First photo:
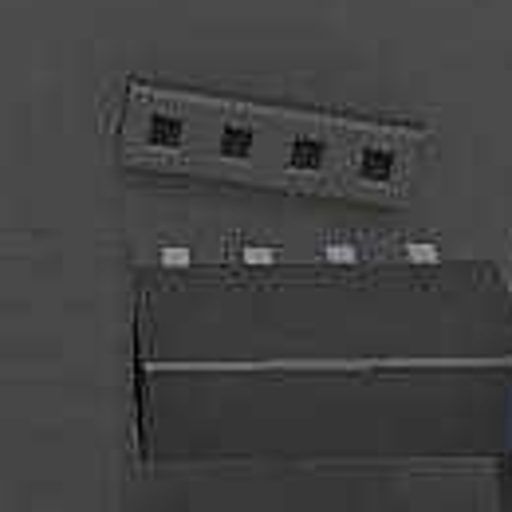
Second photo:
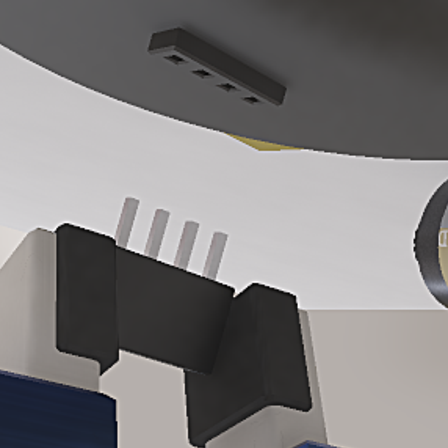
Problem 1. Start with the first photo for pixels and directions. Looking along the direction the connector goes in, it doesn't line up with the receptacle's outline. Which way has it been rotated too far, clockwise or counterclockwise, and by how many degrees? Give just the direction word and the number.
counterclockwise 10
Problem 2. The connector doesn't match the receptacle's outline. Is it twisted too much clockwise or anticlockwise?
anticlockwise
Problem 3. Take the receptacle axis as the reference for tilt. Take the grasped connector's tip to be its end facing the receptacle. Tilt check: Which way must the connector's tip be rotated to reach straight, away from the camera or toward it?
The tip must be rotated 2° away from the camera.
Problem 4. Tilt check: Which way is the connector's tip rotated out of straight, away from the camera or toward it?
The tip is rotated 2° toward the camera.
